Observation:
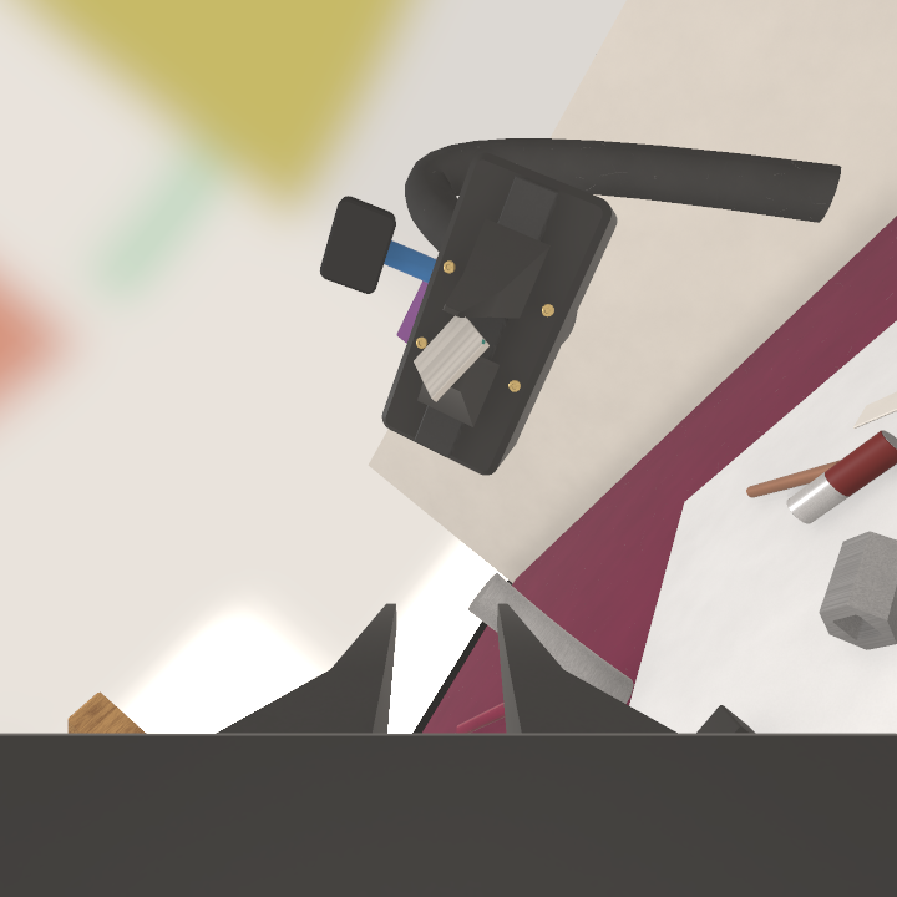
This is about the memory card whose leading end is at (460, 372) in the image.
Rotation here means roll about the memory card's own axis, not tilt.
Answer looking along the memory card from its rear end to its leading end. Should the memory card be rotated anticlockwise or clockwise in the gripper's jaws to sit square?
Clockwise
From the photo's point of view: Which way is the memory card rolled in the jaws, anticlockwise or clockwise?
Clockwise
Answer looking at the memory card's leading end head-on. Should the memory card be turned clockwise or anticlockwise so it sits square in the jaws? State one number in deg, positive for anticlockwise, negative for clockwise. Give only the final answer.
23.0
